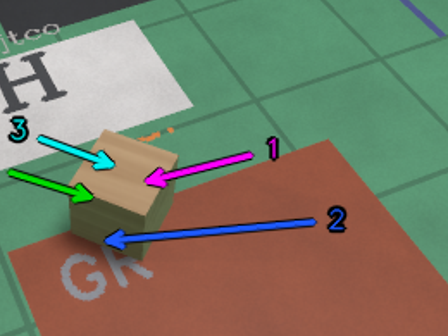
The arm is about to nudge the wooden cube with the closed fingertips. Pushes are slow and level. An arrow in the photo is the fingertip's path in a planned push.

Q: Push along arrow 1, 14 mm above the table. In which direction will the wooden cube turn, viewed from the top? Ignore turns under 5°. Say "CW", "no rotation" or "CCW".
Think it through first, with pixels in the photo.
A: The push goes from (250, 155) to (148, 181).
In the photo, it goes mostly left.
The center of mass is at (123, 195). Projected to the push's height, it's at (123, 188).
The push's line passes through the center of mass.
Pushing left, through the center of mass, slides it with almost no turn.
Answer: no rotation
